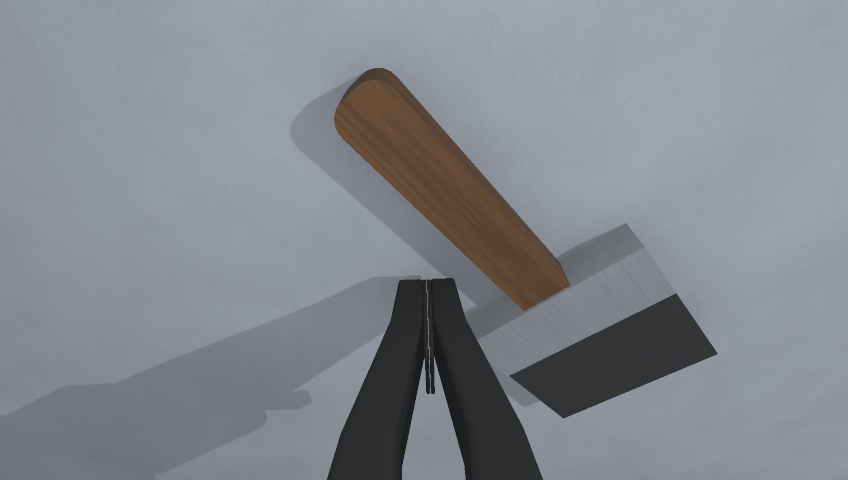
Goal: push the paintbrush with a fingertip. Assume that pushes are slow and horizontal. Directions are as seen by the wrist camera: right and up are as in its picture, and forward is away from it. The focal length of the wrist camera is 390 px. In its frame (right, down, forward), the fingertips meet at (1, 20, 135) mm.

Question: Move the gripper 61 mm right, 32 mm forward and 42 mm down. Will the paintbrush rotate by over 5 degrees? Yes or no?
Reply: Yes

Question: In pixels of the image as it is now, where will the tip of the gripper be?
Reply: (569, 386)

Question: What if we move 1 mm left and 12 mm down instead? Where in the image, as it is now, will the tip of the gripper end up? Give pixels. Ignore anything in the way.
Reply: (425, 333)

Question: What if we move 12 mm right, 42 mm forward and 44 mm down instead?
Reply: (453, 381)
